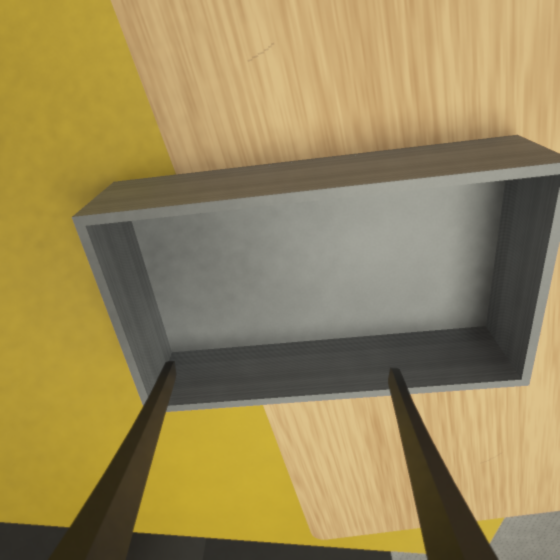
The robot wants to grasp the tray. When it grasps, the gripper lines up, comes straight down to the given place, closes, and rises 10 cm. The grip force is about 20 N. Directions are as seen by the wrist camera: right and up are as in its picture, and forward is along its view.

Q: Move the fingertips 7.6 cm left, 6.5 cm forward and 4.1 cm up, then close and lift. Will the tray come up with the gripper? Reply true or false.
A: true

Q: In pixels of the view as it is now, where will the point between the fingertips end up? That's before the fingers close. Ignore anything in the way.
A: (120, 254)

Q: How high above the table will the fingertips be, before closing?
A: 1.4 cm

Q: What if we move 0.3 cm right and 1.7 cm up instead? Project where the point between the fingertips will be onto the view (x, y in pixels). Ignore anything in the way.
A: (290, 317)

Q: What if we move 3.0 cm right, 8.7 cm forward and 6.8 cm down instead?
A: (339, 466)
